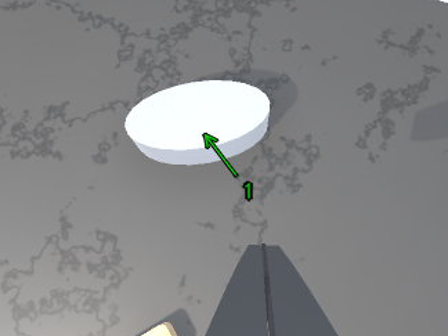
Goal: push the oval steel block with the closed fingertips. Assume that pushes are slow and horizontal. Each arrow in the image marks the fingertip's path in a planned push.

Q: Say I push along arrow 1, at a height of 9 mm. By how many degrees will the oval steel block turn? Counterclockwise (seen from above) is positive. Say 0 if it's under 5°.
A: 0
